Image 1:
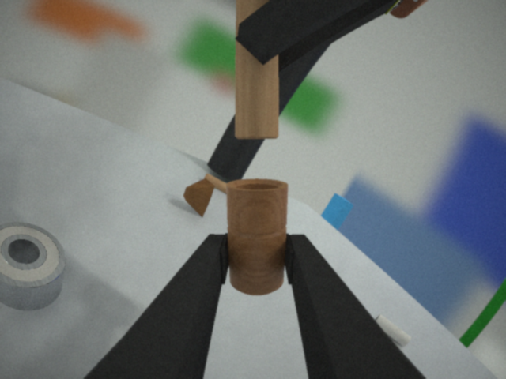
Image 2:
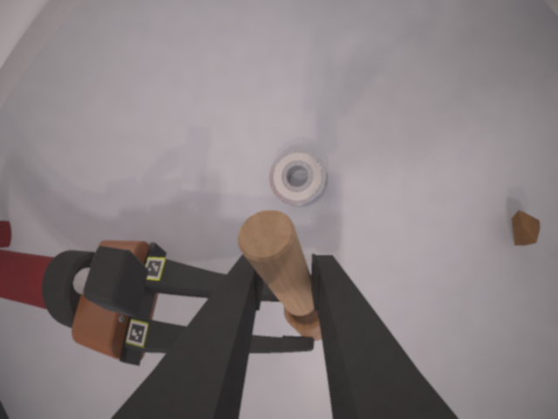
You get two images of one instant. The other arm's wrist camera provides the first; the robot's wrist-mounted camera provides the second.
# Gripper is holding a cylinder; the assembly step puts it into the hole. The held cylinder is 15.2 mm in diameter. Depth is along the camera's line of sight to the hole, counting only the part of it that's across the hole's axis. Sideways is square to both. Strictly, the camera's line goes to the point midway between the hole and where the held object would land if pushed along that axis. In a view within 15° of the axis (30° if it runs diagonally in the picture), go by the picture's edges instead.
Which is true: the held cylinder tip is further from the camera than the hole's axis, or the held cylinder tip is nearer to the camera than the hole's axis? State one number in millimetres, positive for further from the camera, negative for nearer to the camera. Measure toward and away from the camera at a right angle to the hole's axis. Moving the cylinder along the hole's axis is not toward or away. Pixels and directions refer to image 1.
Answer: 0.0
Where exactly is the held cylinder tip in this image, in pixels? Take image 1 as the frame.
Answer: (256, 138)
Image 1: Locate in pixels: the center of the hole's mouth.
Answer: (257, 184)
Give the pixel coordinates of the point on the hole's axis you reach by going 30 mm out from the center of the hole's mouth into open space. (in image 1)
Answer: (257, 100)
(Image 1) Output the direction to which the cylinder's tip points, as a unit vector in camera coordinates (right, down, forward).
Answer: [0.00, 0.98, 0.22]
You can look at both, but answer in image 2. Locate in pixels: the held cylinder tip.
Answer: (300, 299)
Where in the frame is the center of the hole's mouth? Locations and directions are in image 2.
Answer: (305, 308)
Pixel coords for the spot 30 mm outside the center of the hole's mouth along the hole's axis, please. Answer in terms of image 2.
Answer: (295, 290)
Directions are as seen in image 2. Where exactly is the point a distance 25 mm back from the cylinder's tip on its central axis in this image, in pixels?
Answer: (290, 280)
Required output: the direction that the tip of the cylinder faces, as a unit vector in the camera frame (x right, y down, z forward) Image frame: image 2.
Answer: [0.22, 0.56, 0.80]
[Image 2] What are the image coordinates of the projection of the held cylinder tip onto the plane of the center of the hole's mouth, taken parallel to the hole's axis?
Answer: (305, 308)
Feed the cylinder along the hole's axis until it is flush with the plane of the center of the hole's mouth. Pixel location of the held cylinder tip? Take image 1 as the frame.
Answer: (256, 184)
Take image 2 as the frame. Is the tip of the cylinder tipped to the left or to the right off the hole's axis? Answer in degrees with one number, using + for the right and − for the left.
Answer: 0
